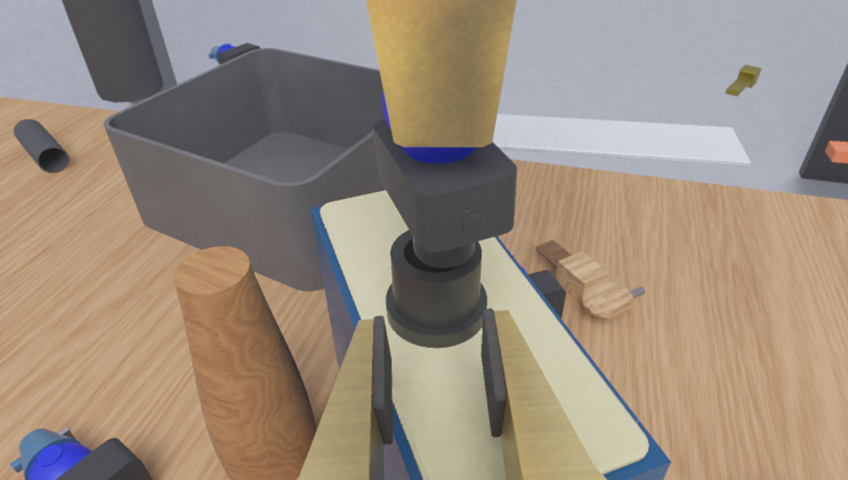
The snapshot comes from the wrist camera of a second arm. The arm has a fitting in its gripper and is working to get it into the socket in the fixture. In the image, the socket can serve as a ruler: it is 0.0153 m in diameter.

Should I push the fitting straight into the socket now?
Not yet. Swing the fitting's back end 2° right, pivoting on its tip. Shift the fitting 2.0 mm left and 0.6 mm away from the camera. Then guide it straight in.
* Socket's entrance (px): [436, 251]
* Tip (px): [444, 248]
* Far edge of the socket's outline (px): [436, 231]
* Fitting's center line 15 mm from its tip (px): [442, 195]
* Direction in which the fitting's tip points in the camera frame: [0.05, 0.78, 0.62]
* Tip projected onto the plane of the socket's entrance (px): [444, 252]
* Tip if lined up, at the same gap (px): [435, 247]
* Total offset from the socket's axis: 2.1 mm
